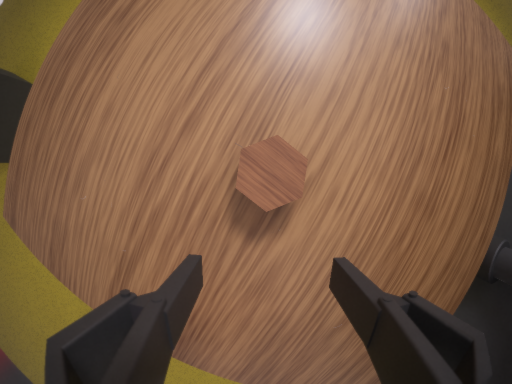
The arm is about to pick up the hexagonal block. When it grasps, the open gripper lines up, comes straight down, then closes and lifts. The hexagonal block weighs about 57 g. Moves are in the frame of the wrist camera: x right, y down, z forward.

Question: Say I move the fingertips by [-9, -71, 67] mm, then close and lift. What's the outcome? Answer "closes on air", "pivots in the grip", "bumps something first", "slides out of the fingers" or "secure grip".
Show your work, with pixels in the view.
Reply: Open fingertips: [208, 170] and [299, 173]
Their height above the table: 19 mm
Way in: a finger hits the hexagonal block at [303, 160].
Answer: bumps something first

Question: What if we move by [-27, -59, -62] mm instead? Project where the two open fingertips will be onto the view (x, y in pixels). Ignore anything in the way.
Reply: [99, 172] and [321, 177]

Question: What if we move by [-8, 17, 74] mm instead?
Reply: [212, 261] and [298, 263]

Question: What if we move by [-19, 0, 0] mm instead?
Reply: [175, 269] and [303, 275]

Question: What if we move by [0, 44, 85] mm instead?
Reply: [223, 281] and [302, 283]

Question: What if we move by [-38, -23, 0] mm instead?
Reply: [147, 234] and [275, 242]

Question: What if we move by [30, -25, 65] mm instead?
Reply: [250, 220] and [339, 221]

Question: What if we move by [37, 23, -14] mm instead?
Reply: [260, 314] and [383, 304]
